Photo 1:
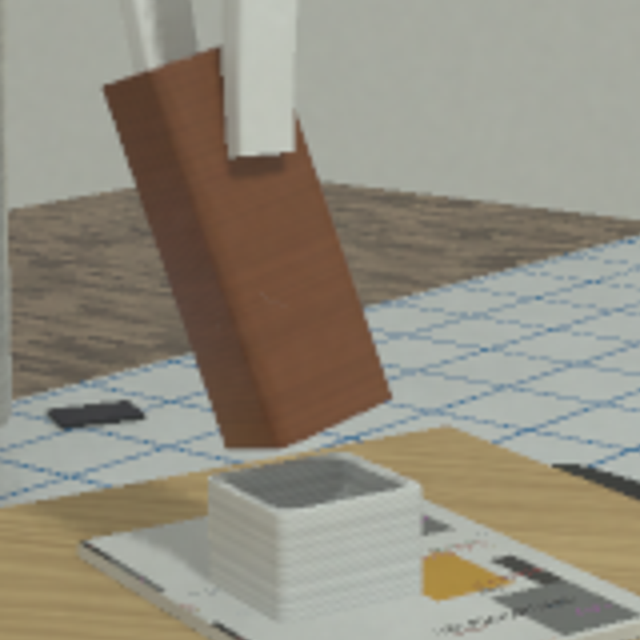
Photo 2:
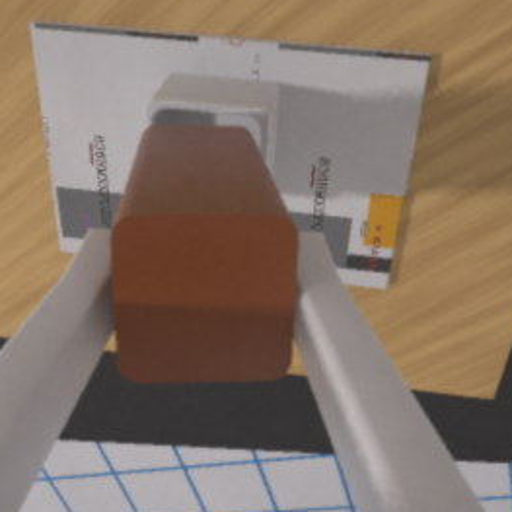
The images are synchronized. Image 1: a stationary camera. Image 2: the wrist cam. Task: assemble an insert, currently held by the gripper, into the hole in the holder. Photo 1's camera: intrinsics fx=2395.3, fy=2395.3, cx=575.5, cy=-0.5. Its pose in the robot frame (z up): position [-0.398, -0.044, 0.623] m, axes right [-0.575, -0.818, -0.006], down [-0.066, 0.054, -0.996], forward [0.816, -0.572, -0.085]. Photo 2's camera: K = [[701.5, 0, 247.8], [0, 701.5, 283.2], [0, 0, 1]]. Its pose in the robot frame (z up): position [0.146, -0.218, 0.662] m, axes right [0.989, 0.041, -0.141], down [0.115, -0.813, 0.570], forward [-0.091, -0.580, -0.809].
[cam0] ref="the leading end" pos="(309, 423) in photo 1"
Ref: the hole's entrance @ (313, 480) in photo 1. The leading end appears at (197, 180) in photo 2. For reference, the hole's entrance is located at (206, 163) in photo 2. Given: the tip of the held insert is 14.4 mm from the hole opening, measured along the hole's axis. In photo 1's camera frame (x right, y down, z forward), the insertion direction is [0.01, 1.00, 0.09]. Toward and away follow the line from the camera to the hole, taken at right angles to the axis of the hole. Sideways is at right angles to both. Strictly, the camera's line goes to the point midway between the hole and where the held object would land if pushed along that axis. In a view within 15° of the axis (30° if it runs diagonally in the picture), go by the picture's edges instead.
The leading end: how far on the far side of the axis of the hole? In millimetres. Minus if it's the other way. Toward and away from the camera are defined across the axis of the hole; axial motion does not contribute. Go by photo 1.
-1
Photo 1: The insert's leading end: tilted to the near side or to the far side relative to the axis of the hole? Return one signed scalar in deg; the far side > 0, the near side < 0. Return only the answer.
-4
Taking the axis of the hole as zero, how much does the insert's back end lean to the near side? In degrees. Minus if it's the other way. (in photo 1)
-4
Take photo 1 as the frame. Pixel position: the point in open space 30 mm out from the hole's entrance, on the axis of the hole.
(311, 359)
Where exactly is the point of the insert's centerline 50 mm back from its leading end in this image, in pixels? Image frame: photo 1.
(242, 228)
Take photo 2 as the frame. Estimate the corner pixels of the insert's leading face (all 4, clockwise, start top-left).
(140, 124), (253, 126), (250, 232), (144, 232)
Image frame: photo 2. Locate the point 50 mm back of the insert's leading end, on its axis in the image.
(200, 230)
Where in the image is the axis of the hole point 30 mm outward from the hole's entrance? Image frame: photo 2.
(187, 208)
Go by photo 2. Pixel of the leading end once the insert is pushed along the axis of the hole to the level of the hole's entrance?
(206, 160)
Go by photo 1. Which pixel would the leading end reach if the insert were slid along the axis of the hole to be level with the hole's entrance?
(309, 481)
